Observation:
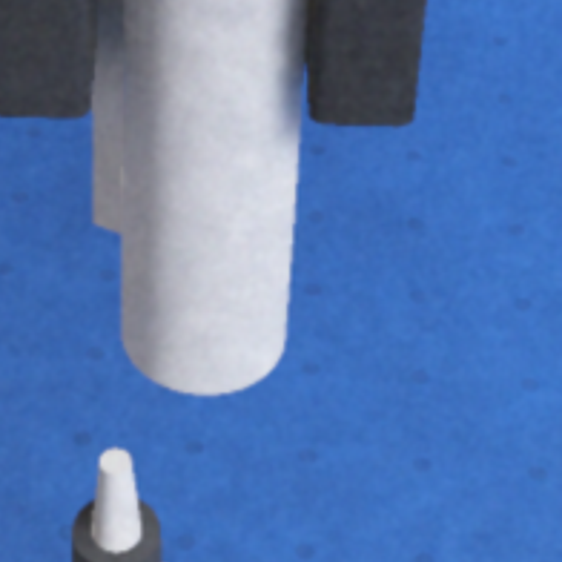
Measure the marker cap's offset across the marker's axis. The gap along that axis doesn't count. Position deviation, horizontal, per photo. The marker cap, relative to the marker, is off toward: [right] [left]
Right
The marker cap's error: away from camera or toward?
Away from the camera.
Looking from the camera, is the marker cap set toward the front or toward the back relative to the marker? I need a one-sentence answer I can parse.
It is set toward the back.
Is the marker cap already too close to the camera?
No
